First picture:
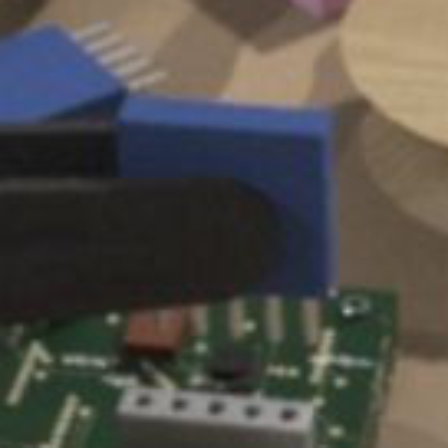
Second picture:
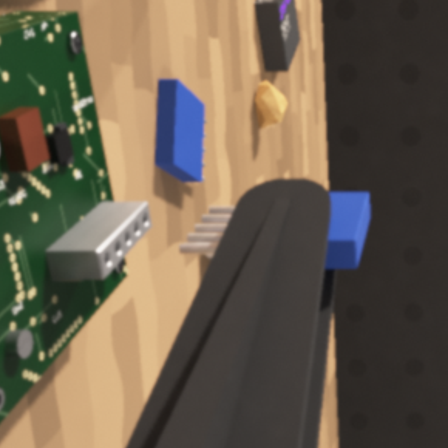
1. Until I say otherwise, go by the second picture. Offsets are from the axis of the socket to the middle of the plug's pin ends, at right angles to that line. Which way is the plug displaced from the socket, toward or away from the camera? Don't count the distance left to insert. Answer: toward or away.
away
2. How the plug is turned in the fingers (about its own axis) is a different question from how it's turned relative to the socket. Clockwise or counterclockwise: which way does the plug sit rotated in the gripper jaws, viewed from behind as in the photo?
Clockwise
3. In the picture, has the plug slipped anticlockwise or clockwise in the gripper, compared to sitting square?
clockwise
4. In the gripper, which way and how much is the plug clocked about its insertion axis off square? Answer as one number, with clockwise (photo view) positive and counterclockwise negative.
14°
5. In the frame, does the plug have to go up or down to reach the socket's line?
It has to go down in the frame.
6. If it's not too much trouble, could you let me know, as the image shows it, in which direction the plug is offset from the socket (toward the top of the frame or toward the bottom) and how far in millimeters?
Toward the top of the frame, 2 mm
